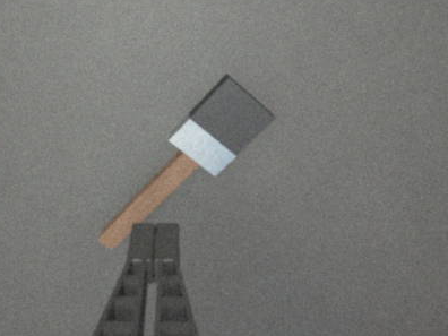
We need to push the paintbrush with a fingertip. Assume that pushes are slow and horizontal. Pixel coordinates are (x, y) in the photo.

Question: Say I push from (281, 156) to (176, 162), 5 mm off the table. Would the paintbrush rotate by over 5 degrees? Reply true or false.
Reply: false
